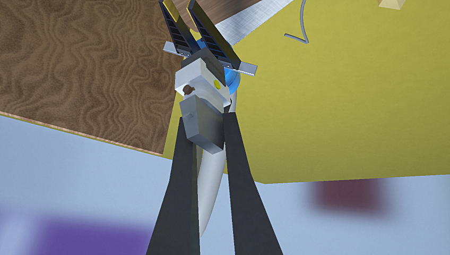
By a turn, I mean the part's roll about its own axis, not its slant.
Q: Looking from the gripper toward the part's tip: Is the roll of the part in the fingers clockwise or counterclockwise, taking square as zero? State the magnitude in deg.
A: 30 deg counterclockwise
